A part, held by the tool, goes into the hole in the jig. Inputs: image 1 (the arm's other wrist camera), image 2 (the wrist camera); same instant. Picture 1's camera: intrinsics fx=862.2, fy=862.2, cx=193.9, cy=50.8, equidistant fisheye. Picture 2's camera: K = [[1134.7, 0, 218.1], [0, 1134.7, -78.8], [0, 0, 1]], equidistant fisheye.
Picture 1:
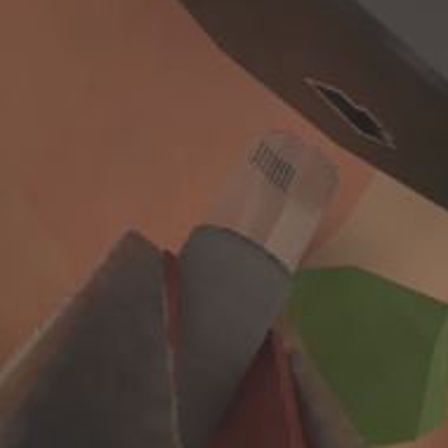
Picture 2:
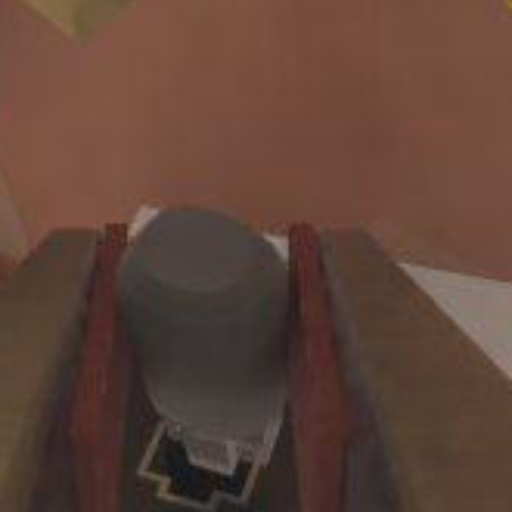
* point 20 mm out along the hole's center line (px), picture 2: (200, 364)
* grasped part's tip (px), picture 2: (226, 428)
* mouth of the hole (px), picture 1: (351, 113)
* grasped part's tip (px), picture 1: (298, 154)
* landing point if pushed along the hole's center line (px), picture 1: (338, 100)
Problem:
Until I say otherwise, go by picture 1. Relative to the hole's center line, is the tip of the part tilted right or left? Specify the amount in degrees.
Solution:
left, 9 degrees
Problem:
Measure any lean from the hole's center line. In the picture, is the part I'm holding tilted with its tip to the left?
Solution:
Yes
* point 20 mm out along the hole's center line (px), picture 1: (261, 232)
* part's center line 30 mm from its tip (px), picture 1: (188, 356)
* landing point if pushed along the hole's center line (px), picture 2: (226, 468)
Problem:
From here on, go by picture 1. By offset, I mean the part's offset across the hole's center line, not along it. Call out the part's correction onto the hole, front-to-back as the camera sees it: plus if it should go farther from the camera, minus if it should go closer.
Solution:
+2 mm
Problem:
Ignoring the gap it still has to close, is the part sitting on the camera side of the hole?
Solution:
Yes
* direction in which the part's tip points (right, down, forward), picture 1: [0.48, -0.78, 0.41]
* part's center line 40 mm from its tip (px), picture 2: (200, 281)
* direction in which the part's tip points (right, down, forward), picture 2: [0.06, 0.69, 0.72]
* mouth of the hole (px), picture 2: (201, 462)
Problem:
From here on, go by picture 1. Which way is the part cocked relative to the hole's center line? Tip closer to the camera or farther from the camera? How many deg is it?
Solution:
farther, 14 degrees
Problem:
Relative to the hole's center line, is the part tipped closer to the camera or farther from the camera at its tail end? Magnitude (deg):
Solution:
closer, 14 degrees
